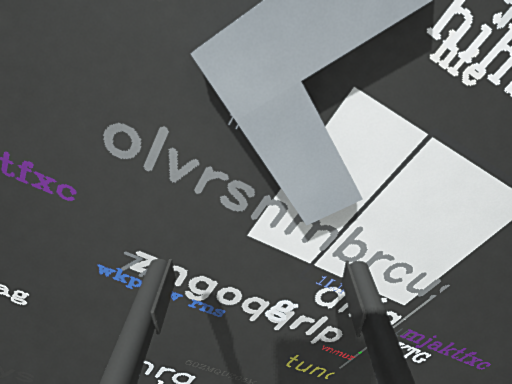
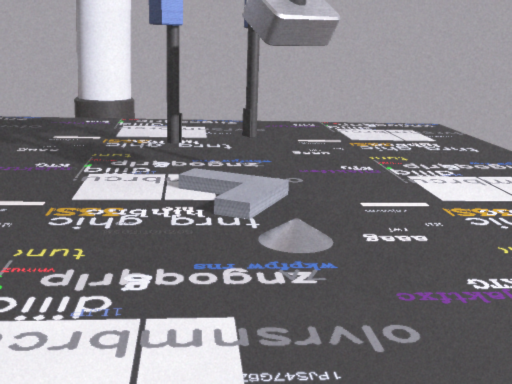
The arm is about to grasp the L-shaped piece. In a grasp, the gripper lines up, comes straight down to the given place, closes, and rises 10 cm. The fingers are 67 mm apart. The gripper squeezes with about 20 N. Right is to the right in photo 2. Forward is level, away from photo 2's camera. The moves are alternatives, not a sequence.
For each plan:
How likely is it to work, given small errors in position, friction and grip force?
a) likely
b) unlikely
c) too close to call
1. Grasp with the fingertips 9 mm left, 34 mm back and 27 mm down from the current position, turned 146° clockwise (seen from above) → a
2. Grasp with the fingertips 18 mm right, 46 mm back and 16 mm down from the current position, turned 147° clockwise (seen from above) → b
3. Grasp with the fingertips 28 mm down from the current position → b
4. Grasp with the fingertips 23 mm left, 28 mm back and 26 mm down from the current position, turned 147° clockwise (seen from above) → c
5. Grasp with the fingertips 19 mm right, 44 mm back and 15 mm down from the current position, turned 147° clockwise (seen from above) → b
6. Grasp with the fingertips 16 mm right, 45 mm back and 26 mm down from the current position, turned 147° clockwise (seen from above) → a
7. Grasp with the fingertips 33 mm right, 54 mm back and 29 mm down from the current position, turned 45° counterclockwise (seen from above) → b
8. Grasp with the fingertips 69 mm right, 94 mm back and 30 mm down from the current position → b
